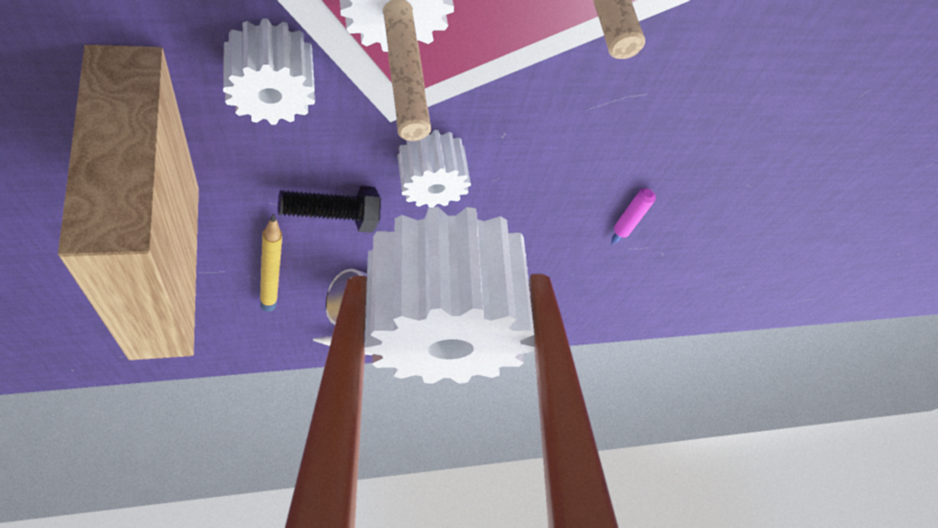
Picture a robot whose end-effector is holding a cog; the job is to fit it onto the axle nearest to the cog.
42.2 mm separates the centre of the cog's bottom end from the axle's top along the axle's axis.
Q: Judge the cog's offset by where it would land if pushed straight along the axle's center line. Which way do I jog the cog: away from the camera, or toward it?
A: away
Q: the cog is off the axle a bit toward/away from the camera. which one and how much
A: toward, 17.6 mm
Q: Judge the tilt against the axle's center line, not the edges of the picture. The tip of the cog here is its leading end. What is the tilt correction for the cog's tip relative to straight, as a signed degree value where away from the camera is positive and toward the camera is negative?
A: -7°
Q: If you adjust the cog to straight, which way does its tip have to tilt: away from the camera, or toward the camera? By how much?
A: Toward the camera, 7 degrees
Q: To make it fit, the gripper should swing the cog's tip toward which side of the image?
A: Left
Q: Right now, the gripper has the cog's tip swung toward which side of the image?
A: Right
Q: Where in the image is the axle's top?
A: [414, 132]
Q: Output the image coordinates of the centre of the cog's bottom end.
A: [447, 254]
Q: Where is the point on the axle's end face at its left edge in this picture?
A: [401, 134]
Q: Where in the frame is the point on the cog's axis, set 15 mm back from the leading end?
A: [449, 325]
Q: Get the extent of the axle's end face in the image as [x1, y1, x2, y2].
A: [401, 123, 428, 140]
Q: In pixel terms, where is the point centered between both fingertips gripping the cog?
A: [449, 280]
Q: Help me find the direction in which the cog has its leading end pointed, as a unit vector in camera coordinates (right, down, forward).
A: [-0.05, -0.84, 0.54]
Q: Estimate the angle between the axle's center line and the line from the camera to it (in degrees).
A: 53°
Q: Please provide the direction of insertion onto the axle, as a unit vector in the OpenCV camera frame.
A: [-0.15, -0.89, 0.44]
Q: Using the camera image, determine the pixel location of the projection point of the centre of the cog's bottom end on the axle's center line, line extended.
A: [436, 294]
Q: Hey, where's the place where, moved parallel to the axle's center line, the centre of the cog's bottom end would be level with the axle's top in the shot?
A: [421, 80]
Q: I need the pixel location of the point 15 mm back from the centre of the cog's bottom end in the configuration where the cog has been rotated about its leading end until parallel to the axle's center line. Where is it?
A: [458, 328]
